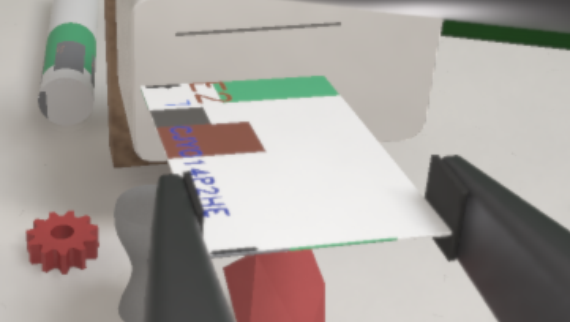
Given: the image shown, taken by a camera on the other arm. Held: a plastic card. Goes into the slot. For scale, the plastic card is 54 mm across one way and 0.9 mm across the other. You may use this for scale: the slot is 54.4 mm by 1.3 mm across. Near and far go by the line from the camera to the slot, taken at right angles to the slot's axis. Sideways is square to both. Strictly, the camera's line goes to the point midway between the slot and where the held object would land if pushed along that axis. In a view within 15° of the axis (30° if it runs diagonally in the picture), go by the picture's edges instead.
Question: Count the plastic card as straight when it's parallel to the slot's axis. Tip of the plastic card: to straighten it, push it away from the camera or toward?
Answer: Toward
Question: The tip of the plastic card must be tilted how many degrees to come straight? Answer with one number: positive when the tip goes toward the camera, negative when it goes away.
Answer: +4°
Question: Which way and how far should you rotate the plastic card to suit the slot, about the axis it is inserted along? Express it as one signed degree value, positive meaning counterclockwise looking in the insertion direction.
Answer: +2°
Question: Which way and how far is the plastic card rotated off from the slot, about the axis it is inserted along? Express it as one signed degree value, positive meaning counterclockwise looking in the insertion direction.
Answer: -2°
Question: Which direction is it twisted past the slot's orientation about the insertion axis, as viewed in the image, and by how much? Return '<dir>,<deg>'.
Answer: clockwise,2
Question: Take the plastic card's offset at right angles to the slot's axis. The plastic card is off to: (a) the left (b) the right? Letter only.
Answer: a
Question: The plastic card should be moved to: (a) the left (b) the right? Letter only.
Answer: b
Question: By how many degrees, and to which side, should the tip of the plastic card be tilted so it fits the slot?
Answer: 3° to the right
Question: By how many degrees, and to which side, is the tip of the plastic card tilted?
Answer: 3° to the left
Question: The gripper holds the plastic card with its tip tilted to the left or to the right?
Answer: The tip is tilted to the left.
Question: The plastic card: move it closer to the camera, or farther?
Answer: Farther
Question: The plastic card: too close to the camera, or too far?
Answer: Too close
